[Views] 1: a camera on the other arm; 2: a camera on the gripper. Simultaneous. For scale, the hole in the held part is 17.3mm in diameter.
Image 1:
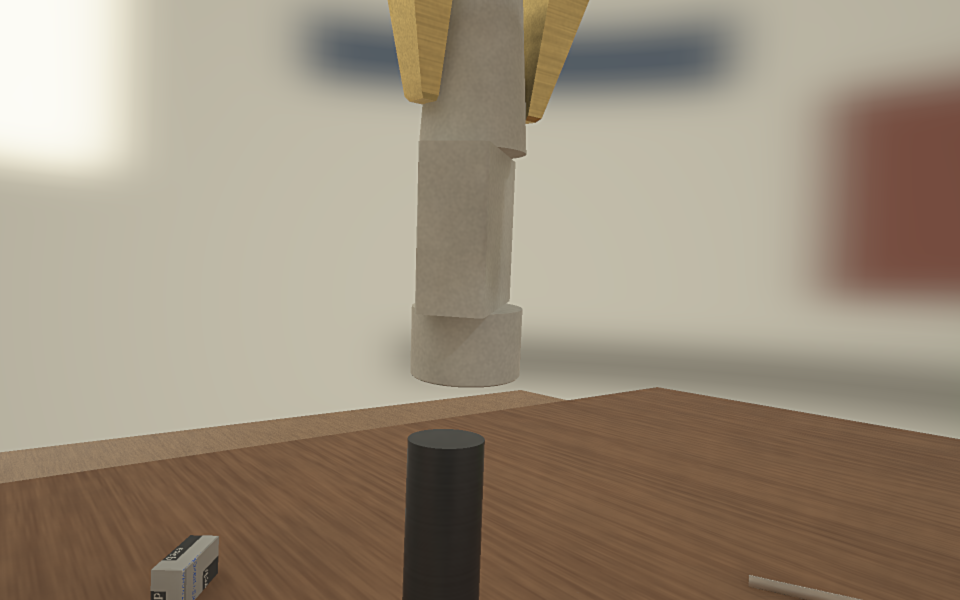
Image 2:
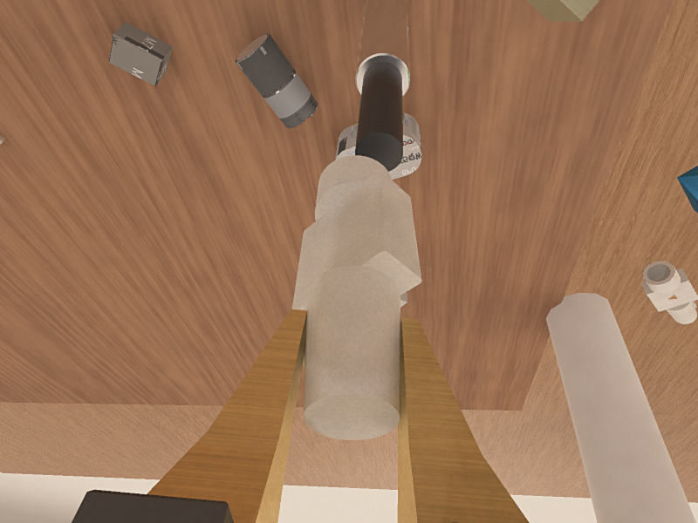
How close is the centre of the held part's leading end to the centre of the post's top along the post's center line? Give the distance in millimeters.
12.5 mm
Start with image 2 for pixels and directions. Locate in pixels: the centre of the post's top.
(378, 153)
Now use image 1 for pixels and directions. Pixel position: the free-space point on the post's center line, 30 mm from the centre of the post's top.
(451, 293)
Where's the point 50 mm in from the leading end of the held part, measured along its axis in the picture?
(472, 141)
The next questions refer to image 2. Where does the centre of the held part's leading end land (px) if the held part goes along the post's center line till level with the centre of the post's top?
(357, 164)
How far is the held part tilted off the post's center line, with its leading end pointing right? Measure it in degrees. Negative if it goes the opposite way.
-3
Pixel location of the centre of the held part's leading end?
(355, 187)
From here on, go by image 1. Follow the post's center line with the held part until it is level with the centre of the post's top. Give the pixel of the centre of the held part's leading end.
(463, 429)
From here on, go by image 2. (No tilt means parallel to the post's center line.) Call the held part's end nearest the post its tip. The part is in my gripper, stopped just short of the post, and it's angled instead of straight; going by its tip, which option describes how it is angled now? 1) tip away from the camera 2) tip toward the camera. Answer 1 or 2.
1
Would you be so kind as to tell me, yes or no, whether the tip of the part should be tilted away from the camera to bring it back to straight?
No
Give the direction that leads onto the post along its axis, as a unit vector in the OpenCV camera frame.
[0.07, -0.74, 0.66]
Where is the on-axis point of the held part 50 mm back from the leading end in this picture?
(353, 306)
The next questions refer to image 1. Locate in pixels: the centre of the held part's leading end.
(465, 373)
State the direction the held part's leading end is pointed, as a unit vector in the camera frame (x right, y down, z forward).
[-0.04, 0.99, 0.12]
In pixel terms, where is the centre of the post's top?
(446, 438)
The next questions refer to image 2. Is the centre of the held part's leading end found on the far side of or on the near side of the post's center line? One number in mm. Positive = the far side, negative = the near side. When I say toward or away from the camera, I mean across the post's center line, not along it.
5.0
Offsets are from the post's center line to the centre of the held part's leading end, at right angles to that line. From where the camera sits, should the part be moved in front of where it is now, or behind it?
in front
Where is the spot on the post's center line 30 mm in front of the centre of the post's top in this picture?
(375, 214)
